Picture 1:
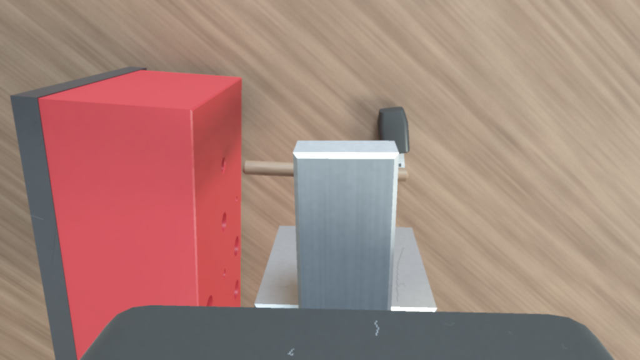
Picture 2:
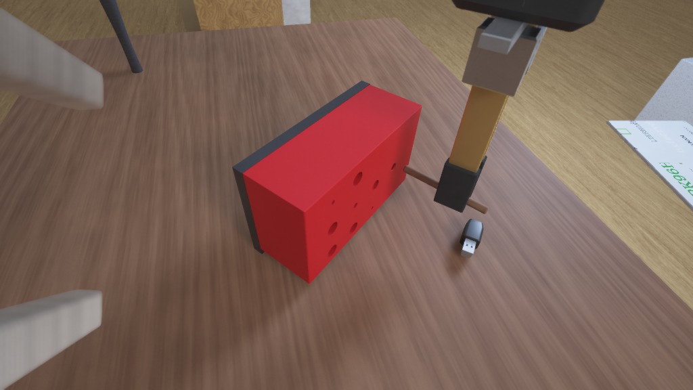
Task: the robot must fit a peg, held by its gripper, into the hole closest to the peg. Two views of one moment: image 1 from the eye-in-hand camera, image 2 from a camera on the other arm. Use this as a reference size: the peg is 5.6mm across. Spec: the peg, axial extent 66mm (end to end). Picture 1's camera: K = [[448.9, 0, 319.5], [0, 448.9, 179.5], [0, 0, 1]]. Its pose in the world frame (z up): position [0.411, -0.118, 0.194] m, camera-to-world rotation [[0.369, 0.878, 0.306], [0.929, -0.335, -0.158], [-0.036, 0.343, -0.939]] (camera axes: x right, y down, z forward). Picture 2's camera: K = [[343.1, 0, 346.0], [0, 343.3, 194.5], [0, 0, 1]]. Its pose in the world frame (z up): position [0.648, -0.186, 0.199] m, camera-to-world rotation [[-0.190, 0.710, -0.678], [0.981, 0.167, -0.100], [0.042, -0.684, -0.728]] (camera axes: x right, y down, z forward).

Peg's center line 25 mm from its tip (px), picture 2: [434, 183]
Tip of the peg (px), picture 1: [243, 167]
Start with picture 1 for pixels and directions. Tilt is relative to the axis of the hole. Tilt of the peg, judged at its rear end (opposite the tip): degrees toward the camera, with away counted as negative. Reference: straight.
-2°
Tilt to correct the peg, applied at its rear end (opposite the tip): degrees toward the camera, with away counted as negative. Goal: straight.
2°
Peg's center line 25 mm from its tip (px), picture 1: [306, 170]
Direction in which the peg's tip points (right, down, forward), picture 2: [-0.81, -0.48, 0.34]
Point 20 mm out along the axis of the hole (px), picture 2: [416, 178]
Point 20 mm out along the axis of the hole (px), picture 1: [272, 169]
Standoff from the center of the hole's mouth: 8.7 mm
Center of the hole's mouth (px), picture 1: [223, 165]
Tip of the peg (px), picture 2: [404, 168]
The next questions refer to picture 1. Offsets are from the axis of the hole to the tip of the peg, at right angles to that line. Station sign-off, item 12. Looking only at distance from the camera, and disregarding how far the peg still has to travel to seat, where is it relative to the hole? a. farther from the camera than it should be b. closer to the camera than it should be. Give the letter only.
b
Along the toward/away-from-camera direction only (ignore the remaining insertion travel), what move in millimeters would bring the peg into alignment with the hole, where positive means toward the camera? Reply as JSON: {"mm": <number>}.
{"mm": -3.3}
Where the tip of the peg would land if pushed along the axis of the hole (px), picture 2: [394, 163]
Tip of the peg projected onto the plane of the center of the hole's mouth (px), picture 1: [221, 165]
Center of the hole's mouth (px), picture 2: [393, 166]
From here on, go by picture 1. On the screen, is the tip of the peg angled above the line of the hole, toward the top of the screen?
No
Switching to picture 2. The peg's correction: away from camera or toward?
Away from the camera.
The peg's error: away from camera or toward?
Toward the camera.
